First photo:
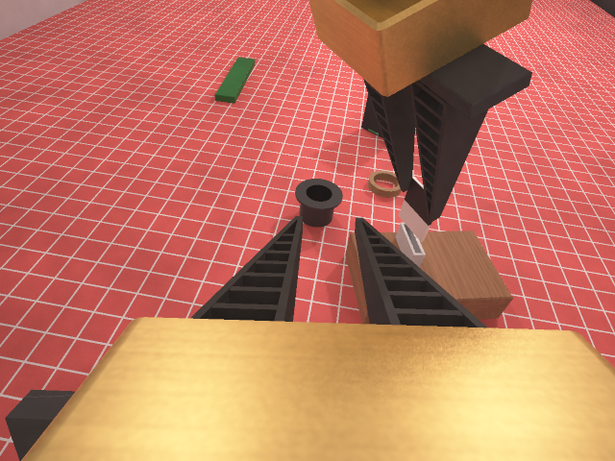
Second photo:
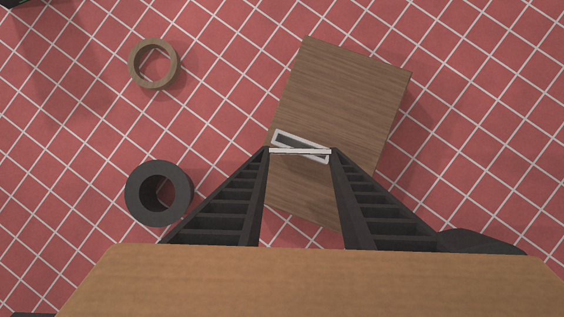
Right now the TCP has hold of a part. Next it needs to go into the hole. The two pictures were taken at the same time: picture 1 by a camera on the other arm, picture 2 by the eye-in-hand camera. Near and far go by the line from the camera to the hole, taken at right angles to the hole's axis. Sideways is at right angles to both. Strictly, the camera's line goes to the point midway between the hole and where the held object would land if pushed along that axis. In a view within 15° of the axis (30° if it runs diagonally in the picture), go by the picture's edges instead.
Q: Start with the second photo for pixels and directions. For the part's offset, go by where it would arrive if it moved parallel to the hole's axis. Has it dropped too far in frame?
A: Yes

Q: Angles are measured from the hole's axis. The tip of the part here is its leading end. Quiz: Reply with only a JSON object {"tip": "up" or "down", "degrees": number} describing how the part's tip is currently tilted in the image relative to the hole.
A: {"tip": "up", "degrees": 2}

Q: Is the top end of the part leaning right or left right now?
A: Right

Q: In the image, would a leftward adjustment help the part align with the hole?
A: No

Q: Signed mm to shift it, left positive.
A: -1 mm

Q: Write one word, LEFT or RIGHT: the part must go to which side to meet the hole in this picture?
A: RIGHT

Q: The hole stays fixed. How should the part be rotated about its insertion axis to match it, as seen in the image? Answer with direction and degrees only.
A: clockwise 19 degrees

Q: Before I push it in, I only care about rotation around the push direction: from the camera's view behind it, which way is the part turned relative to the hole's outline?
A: Counterclockwise

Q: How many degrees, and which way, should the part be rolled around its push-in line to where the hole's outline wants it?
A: 19° clockwise.
